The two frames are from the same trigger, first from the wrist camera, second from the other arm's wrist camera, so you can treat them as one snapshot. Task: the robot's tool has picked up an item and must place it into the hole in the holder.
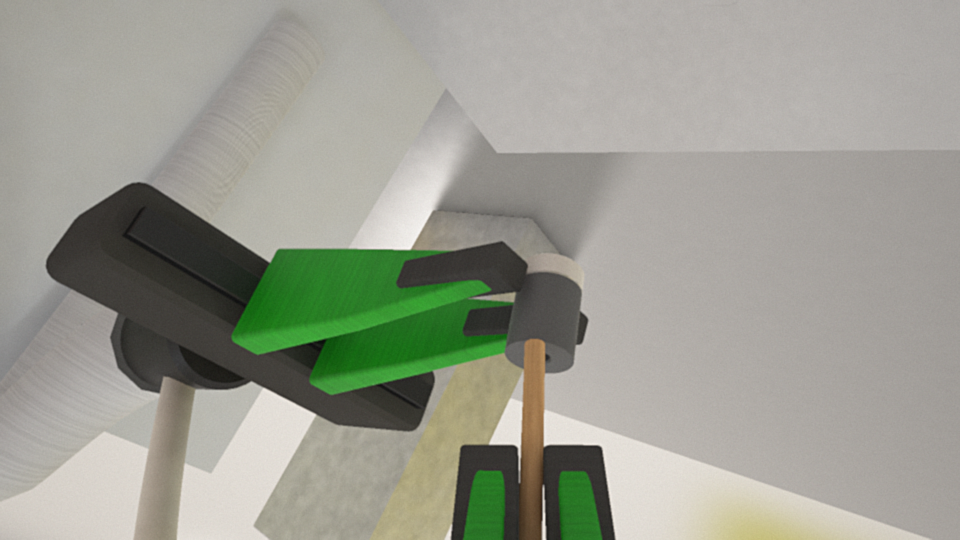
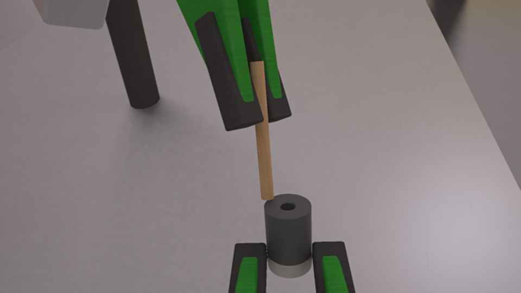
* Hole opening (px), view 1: x=538, y=357
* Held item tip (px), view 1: x=534, y=344
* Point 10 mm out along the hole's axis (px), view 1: x=532, y=398
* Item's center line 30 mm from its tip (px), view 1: x=531, y=479
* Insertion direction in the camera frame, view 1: [0.19, -0.81, 0.55]
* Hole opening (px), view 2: x=287, y=205
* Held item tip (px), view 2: x=267, y=197
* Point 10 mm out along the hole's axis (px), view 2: x=286, y=178
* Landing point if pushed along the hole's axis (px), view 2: x=267, y=200
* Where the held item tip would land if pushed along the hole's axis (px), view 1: x=535, y=341
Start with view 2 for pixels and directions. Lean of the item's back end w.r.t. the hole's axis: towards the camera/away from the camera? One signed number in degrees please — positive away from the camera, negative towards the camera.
10
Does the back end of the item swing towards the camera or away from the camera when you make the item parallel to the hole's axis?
Towards
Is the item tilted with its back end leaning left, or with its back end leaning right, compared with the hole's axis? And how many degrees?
Left, 1°
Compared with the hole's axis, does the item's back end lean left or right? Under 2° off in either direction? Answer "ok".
ok
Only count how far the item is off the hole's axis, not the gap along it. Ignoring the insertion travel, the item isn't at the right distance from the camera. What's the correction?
Bring it closer to the camera.
